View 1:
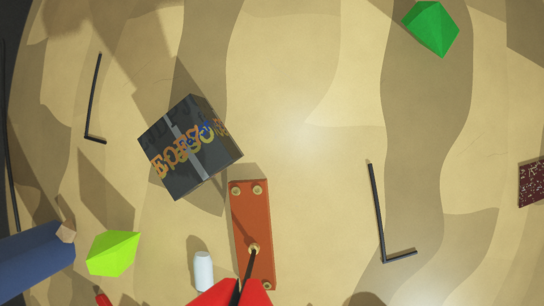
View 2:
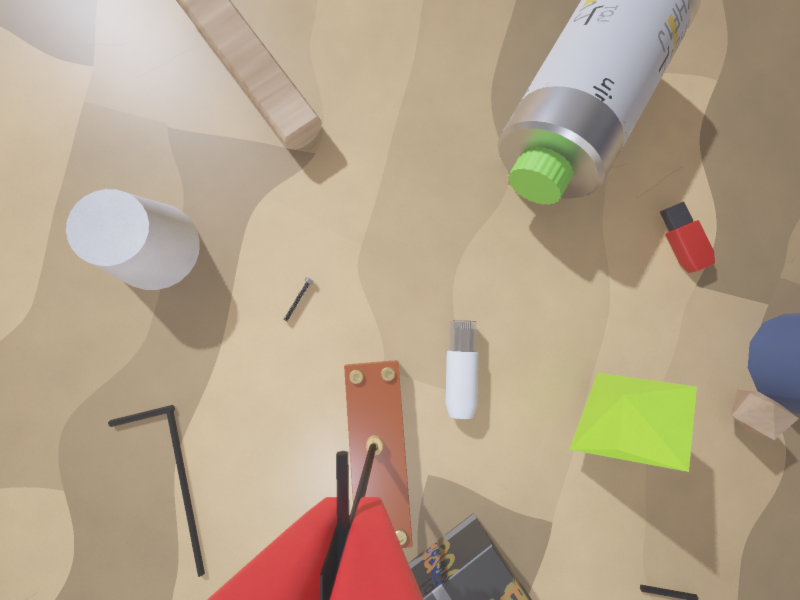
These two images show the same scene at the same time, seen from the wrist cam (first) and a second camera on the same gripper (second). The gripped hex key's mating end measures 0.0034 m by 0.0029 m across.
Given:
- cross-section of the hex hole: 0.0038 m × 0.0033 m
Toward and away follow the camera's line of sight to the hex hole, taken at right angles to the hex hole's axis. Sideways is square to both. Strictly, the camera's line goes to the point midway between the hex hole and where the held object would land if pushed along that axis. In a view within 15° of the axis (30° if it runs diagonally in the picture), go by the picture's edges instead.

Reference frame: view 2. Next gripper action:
Swing the gripped hex key's rear end 5.7° right and 4.7° towards the camera, pivoting on its tip. Twist it 3.5° counterclockwise, as seen from its rear end. Shift the gripped hex key 0.7 mm right. Then guide it straight in.
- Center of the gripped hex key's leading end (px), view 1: (254, 251)
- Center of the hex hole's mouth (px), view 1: (253, 250)
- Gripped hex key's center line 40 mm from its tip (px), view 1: (247, 276)
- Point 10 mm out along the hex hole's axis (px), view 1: (250, 256)
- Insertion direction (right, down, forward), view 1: [0.12, -0.08, 0.99]
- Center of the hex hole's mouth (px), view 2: (374, 446)
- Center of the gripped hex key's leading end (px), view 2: (372, 446)
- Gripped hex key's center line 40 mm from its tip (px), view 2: (361, 489)
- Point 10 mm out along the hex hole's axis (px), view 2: (374, 453)
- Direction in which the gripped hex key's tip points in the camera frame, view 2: [0.03, 0.01, 1.00]
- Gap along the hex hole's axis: 0.3 mm
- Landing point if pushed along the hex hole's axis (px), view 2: (372, 446)
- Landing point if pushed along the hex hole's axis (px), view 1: (254, 251)

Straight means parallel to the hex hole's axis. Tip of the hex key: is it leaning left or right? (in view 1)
Left.

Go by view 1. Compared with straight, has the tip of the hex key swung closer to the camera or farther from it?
farther

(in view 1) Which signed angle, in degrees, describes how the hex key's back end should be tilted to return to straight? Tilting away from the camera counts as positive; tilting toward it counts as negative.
+6.6°
